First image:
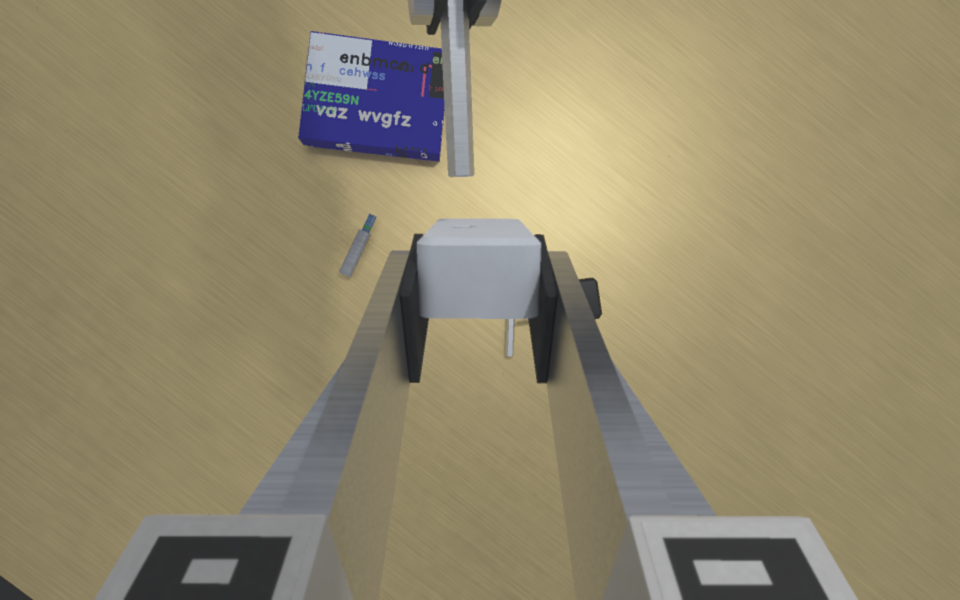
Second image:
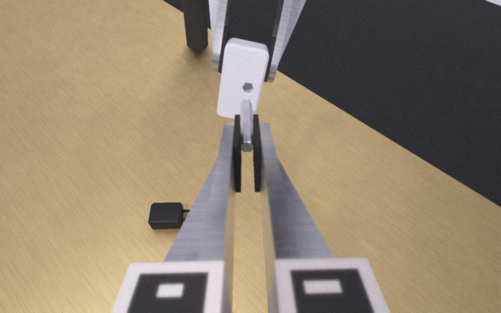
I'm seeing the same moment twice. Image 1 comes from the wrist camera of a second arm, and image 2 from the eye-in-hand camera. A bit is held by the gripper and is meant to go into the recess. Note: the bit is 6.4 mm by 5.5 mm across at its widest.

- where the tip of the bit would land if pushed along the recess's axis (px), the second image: (246, 95)
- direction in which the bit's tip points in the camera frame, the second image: [-0.02, -0.60, 0.80]
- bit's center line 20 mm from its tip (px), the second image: (246, 120)
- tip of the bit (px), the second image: (246, 103)
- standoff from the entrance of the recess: 11 mm
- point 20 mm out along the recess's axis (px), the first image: (461, 137)
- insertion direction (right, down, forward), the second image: [0.02, -0.59, 0.81]
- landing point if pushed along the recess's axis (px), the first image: (461, 224)
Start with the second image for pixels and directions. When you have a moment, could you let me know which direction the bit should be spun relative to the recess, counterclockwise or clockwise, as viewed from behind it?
Clockwise
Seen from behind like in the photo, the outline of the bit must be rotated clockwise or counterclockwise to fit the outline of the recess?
clockwise
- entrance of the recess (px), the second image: (247, 88)
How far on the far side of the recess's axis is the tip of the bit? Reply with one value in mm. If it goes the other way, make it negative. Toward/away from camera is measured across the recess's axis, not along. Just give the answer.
5
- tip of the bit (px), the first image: (461, 176)
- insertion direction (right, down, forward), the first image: [0.00, 0.97, 0.25]
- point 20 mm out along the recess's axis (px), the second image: (246, 102)
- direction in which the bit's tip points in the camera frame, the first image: [0.03, 0.97, 0.25]
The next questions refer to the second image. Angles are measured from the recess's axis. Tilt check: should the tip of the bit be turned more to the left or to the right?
right
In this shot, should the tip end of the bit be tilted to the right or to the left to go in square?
It should be tilted to the right.
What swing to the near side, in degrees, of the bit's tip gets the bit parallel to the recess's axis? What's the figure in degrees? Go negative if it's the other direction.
0
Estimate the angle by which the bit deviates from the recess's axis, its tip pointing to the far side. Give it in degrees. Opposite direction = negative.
0
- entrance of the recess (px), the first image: (461, 226)
